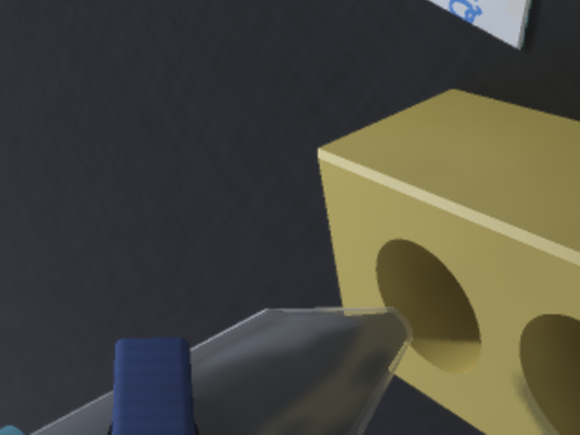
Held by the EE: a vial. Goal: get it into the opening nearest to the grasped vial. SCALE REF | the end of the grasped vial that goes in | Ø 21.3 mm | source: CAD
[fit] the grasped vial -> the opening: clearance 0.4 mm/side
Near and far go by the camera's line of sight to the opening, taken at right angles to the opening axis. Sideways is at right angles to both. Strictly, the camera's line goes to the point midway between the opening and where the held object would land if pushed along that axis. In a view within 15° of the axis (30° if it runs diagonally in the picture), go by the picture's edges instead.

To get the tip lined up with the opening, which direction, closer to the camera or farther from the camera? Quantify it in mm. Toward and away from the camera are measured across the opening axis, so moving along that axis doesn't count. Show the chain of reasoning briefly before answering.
Tip at (398, 325), opening at (425, 305)
Gap along the axis ≈ 10.6 mm
Pushed straight in, it lands at (450, 295)
Its miss has a component of 26.6 px closer to the camera
Scale that way ≈ 3.62 px/mm
Offset = 26.6 / 3.62 = 7.3 mm
Answer: 7.3 mm farther

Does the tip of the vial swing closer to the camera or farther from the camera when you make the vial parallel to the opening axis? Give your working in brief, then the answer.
Tip at (398, 325)
30 mm back along its center line: (239, 420)
If it were straight, that would be at (232, 420)
The difference has a component of 5.3 px closer to the camera
At about 2.69 px/mm, that's 5.3 / 2.69 = 2.0 mm
Its back end leans asin(2.0 / 30) = 4° that way, so its tip points farther from the camera
Answer: closer

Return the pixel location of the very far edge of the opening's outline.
(394, 323)

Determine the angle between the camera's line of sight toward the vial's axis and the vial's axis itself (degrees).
55
